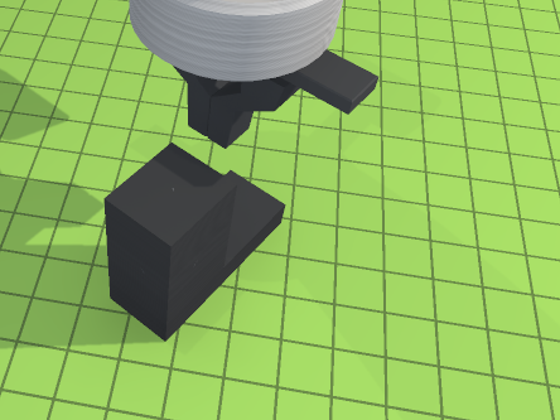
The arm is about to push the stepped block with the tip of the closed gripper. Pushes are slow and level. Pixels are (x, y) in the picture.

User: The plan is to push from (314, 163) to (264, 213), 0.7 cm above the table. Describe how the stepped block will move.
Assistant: It slides along with almost no turn.
